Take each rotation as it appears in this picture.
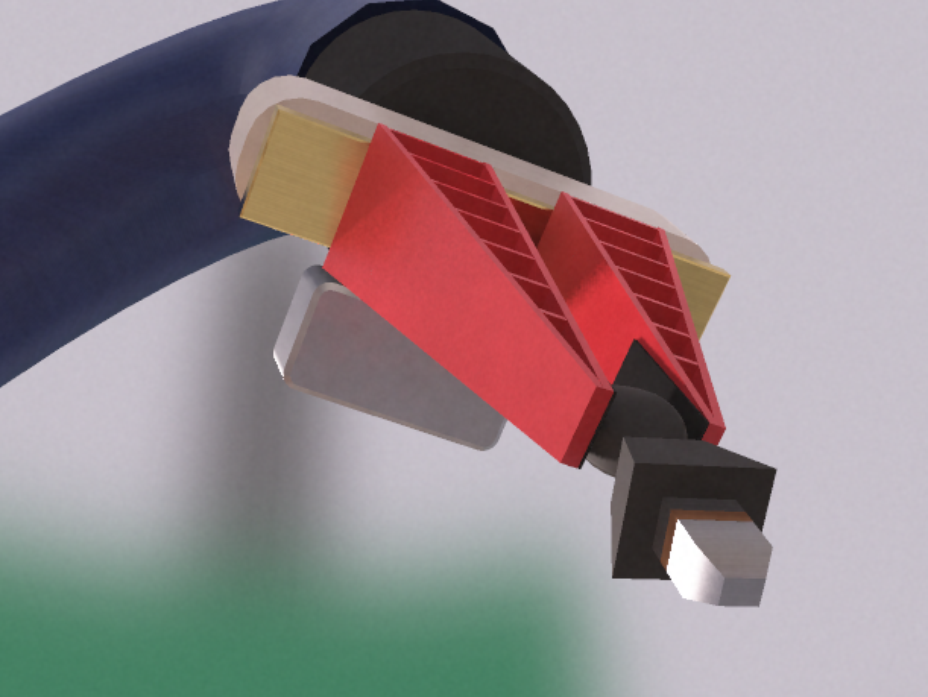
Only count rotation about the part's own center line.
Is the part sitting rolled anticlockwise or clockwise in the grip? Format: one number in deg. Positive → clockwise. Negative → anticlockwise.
-15
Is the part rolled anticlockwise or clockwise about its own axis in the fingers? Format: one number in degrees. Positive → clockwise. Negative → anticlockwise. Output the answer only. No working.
-15
